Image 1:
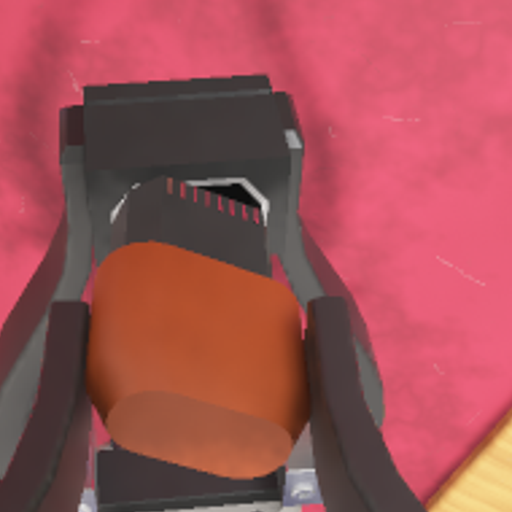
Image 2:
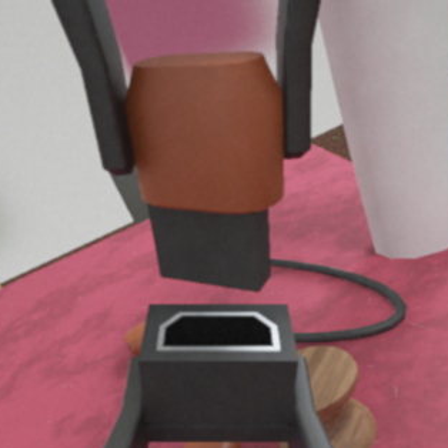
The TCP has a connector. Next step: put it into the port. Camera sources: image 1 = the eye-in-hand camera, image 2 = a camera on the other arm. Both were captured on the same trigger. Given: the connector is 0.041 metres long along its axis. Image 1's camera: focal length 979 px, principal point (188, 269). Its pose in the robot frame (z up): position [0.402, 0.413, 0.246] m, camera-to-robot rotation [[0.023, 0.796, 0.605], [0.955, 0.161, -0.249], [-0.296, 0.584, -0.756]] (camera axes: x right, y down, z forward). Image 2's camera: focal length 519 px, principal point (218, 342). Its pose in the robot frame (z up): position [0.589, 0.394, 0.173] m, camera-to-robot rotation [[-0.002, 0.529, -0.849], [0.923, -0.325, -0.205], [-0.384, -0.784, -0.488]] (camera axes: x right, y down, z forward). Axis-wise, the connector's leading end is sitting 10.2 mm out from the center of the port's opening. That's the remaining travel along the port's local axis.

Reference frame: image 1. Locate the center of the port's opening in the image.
(190, 214)
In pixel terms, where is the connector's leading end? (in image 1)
(197, 219)
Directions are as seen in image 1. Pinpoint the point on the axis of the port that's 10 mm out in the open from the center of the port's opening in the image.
(196, 255)
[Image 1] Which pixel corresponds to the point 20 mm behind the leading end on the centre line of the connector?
(198, 312)
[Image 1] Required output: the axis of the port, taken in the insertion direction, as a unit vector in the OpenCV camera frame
[-0.10, -0.68, 0.73]
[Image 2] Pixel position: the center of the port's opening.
(218, 330)
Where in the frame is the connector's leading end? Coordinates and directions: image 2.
(219, 272)
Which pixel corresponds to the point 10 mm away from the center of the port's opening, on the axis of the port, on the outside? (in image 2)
(218, 291)
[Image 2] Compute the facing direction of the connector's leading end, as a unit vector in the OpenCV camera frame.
[0.09, 0.80, 0.59]
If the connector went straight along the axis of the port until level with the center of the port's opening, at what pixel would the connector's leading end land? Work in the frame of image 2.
(219, 311)
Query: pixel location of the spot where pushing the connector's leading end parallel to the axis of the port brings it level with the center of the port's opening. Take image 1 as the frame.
(190, 178)
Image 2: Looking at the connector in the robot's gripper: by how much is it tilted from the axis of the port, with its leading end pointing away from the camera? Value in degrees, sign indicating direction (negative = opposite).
-1
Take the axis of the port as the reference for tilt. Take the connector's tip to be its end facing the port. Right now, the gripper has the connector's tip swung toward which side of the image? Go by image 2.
Right
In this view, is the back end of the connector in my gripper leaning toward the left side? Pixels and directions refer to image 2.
Yes
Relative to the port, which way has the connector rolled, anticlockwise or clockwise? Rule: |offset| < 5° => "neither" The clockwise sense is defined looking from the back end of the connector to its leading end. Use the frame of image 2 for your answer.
Clockwise
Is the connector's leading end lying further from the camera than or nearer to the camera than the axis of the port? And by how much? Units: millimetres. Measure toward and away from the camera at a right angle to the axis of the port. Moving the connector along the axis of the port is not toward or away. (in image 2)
7.4 mm further
